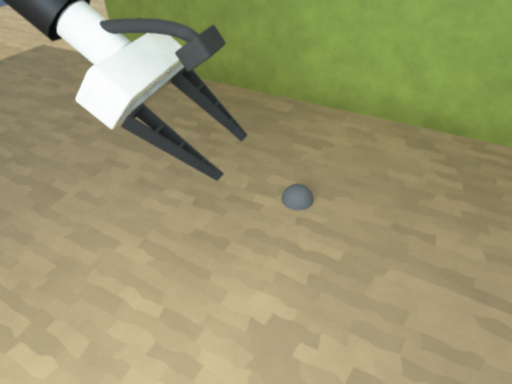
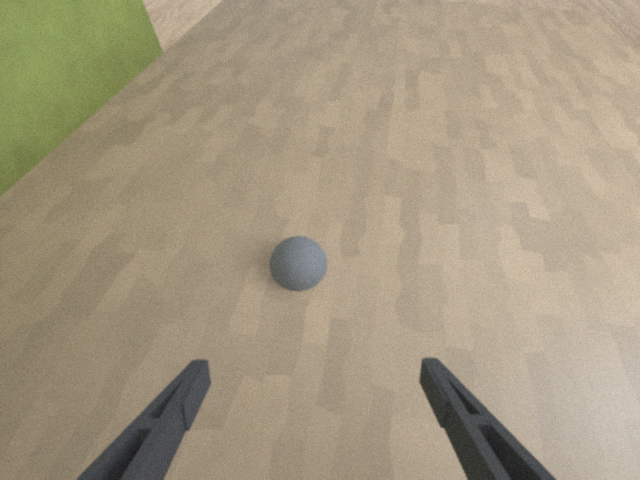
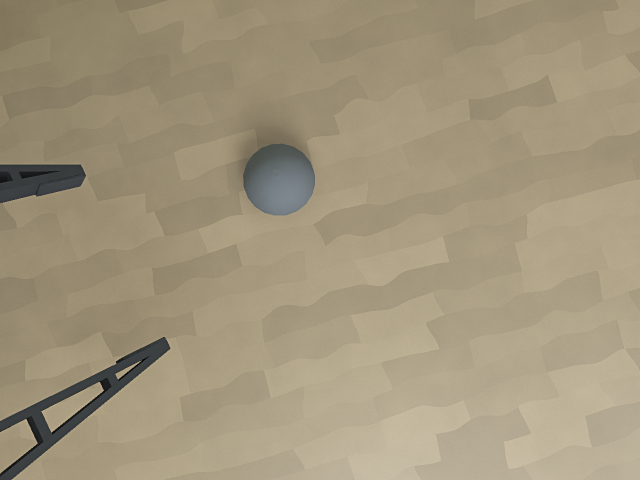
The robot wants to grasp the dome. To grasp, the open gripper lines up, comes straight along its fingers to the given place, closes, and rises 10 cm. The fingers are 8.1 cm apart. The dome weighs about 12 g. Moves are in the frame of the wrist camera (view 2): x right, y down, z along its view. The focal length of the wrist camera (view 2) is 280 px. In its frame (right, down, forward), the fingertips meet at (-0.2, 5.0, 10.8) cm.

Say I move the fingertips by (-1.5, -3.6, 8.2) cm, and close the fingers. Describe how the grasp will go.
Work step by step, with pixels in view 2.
Open fingertips: (236, 261) and (355, 261)
Their height above the table: 1.4 cm
Way in: clear.
The fingers overlap it by 0.8 cm from their tips.
They meet a corner or a slope.
That's too steep for friction to hold.
Answer: It slips out of the fingers as they lift.
